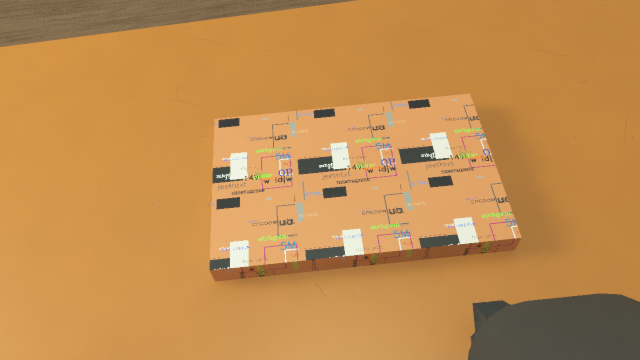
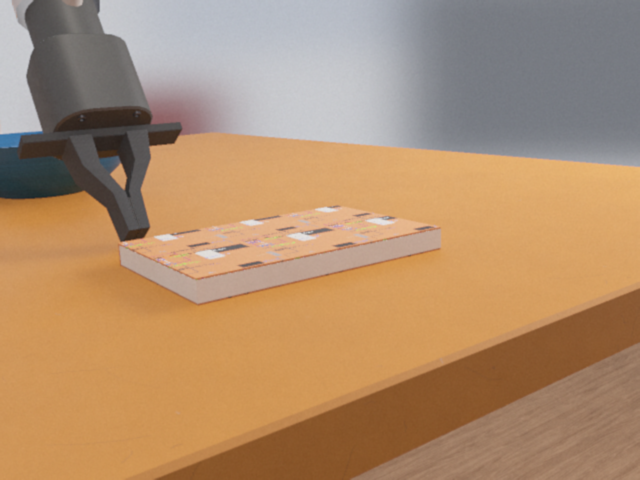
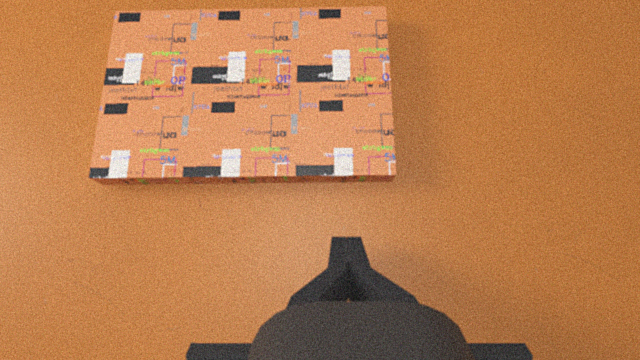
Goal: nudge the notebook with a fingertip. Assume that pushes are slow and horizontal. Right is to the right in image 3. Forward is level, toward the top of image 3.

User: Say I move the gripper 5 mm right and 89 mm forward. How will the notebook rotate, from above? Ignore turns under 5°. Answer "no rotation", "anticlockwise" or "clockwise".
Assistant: anticlockwise

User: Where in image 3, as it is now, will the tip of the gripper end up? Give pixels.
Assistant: (353, 82)

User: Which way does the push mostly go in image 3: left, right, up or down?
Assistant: up

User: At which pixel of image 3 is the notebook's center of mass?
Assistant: (248, 93)

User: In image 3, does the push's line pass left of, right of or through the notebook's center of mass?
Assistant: Right of it
